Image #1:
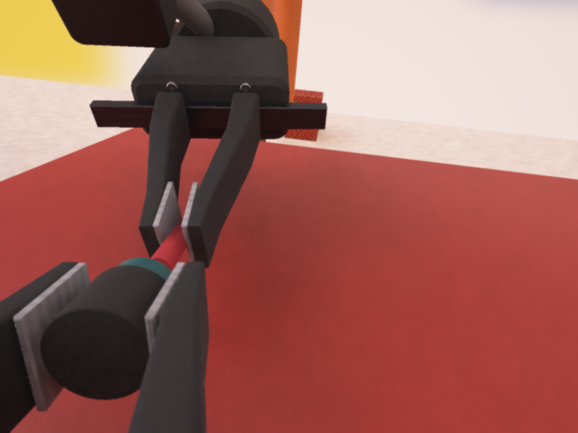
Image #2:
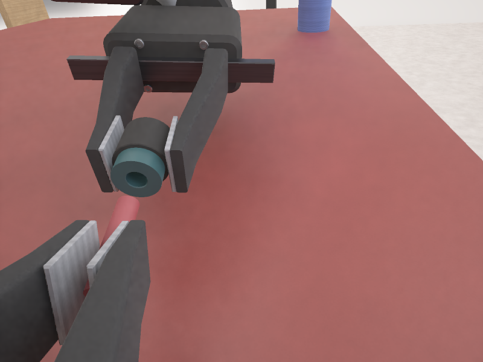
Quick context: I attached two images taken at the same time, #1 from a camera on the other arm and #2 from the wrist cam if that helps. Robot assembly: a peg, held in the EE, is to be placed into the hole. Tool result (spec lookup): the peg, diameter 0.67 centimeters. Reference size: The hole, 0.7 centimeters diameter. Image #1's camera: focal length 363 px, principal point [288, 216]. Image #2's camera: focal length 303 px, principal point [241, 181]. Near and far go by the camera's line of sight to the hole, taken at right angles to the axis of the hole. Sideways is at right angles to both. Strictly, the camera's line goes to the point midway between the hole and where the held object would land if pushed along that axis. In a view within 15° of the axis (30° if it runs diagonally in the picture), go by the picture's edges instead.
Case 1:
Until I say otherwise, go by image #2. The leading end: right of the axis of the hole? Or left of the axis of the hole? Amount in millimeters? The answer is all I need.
0.0 mm
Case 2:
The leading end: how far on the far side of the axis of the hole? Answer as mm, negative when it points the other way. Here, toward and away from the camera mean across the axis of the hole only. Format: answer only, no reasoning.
-0.1
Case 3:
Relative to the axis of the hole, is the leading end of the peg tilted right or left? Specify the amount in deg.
0.0 degrees
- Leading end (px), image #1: [158, 269]
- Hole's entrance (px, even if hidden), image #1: [144, 289]
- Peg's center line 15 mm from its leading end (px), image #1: [173, 247]
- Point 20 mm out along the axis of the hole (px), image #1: [168, 255]
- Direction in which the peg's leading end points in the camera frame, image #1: [0.03, 0.31, -0.95]
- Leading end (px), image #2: [128, 202]
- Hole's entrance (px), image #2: [136, 180]
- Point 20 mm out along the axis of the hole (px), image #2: [120, 227]
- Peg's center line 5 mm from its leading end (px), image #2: [124, 215]
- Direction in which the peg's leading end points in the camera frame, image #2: [-0.02, -0.69, 0.73]
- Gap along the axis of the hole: 10.5 mm
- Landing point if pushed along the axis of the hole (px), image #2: [136, 179]
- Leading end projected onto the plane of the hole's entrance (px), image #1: [144, 289]
